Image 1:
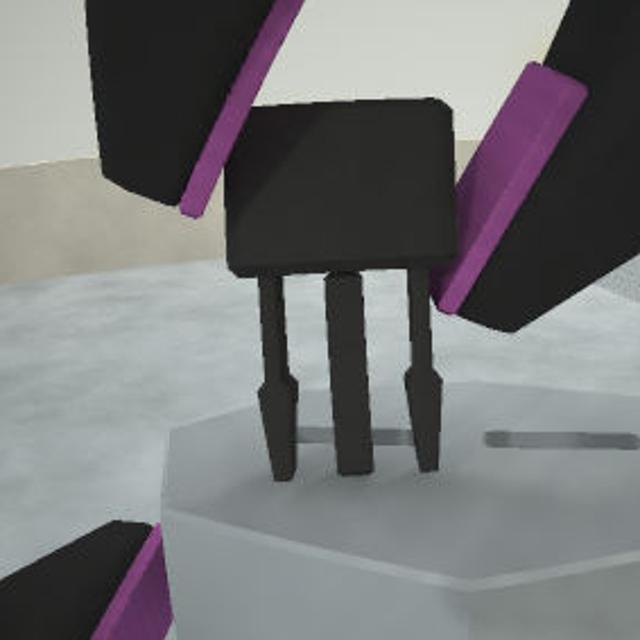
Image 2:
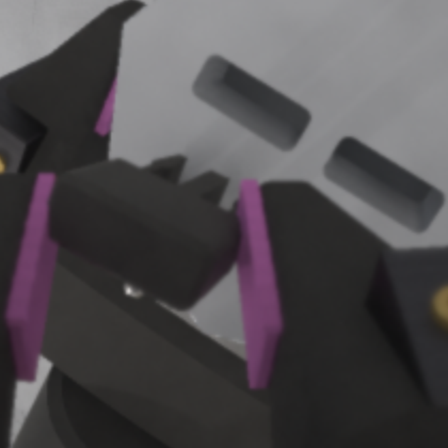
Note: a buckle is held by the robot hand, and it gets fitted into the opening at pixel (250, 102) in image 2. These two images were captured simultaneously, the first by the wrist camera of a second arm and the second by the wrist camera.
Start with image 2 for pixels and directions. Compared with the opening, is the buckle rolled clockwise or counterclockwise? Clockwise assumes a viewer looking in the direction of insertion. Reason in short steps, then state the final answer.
Across its tip, its midline runs from [171, 170] to [258, 211]
Matched to the opening, that would run from [174, 163] to [255, 218]
So it's rolled about 9° counterclockwise
Answer: counterclockwise
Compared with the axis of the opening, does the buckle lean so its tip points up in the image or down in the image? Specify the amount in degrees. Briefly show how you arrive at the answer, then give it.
Tip at [214, 190]
30 mm back along its center line: [135, 234]
If it were straight, that would be at [144, 249]
The difference has a component of 13.4 px up in the image
At about 7.96 px/mm, that's 13.4 / 7.96 = 1.7 mm
Its back end leans asin(1.7 / 30) = 3° that way, so its tip points down in the image
Answer: down, 3 degrees
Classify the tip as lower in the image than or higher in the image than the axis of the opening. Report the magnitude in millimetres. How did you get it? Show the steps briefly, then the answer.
Tip at [214, 190], opening at [250, 102]
Gap along the axis ≈ 0.6 mm
Pushed straight in, it lands at [215, 189]
Its miss has a component of 89.0 px down in the image
Scale that way ≈ 6.31 px/mm
Offset = 89.0 / 6.31 = 14.1 mm
Answer: lower, 14.1 mm
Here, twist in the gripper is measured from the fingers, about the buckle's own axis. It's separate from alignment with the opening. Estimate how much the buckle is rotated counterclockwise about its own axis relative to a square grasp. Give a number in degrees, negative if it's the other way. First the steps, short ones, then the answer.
Across its tip, its midline runs from [171, 170] to [258, 211]
Square in the fingers, that would run from [168, 186] to [262, 195]
So it's rolled about 20° clockwise
Answer: -20
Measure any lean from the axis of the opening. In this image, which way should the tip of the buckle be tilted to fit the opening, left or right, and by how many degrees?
Left, 2 degrees
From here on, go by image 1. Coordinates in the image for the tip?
[356, 468]
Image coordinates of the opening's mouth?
[358, 435]
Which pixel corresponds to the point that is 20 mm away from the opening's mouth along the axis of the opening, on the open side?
[357, 263]
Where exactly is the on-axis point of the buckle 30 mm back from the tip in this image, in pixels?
[339, 154]
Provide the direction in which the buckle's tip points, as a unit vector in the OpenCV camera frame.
[0.04, 0.99, 0.14]
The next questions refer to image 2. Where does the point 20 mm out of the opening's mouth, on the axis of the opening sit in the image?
[214, 121]
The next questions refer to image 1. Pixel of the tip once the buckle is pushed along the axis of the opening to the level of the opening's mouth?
[356, 475]
